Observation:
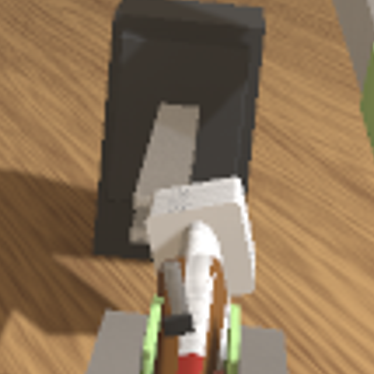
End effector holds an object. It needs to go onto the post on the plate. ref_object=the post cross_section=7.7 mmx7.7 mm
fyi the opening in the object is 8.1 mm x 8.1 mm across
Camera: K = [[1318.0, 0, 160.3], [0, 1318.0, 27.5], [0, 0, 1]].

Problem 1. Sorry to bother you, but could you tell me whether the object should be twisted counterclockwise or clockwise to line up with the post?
Clockwise

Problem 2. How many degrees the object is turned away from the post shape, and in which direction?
17° counterclockwise

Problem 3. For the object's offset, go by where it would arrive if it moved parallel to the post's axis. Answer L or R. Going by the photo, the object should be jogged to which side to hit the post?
L

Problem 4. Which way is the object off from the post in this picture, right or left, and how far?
Right, 7.1 mm

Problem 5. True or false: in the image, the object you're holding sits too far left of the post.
False
